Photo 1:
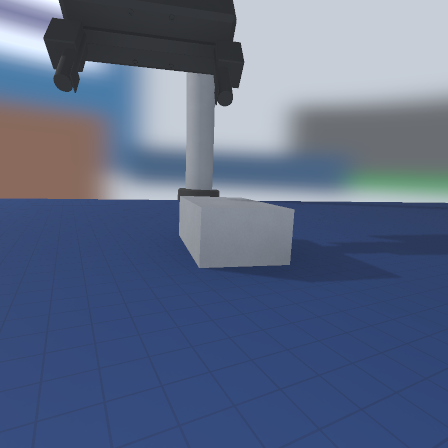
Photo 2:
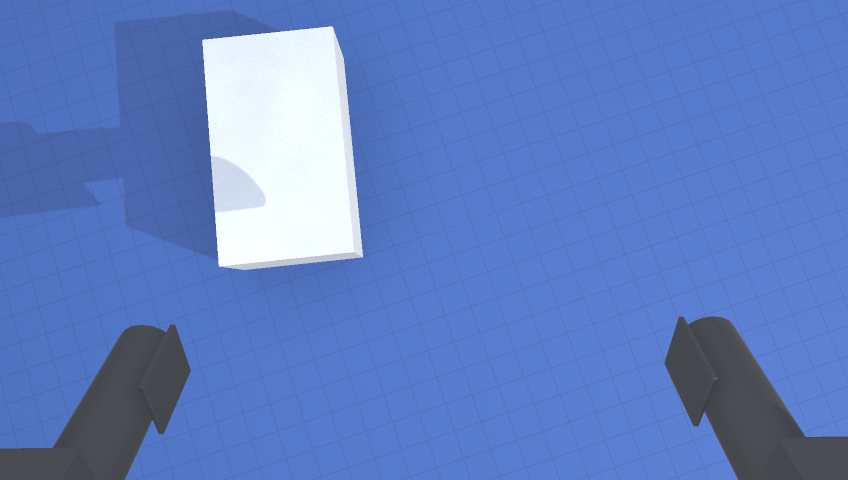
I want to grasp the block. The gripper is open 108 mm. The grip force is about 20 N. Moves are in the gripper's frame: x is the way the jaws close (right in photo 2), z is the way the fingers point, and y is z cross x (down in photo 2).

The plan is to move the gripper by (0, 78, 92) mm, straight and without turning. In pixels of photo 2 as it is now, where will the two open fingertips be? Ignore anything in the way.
(300, 322) and (552, 318)

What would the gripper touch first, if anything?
The table

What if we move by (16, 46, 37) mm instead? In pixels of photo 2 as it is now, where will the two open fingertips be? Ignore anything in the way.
(307, 367) and (646, 362)

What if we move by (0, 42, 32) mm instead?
(251, 370) and (603, 365)

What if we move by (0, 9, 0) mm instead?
(193, 376) and (661, 369)

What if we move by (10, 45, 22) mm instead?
(281, 403) and (645, 398)
